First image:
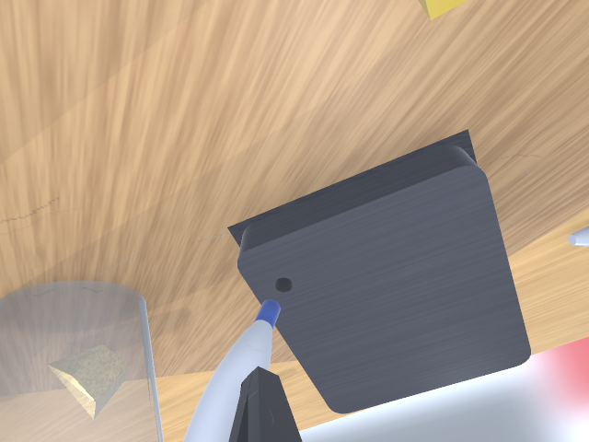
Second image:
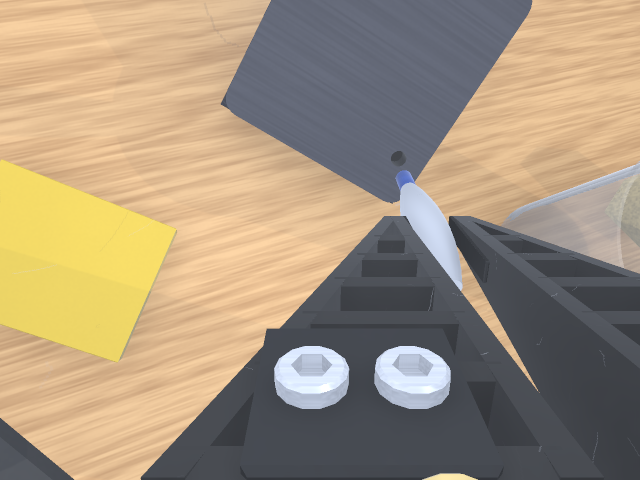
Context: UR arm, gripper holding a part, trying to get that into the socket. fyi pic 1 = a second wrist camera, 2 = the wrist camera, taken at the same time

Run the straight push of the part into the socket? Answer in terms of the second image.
No. Swing the part's rear end 3° left and 13° up in the image, pivoting on its tip. Shift the part 3.0 mm up in the image. Then guide it straight in.
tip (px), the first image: (271, 306)
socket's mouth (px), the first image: (283, 285)
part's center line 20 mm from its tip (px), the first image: (242, 375)
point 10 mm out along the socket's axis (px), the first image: (282, 314)
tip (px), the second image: (403, 177)
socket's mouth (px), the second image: (398, 158)
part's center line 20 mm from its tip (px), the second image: (420, 216)
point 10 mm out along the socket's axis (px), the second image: (404, 166)
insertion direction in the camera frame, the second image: [0.00, -0.37, 0.93]
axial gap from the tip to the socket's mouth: 9.6 mm
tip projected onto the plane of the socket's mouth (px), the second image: (397, 169)
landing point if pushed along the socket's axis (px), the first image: (273, 279)
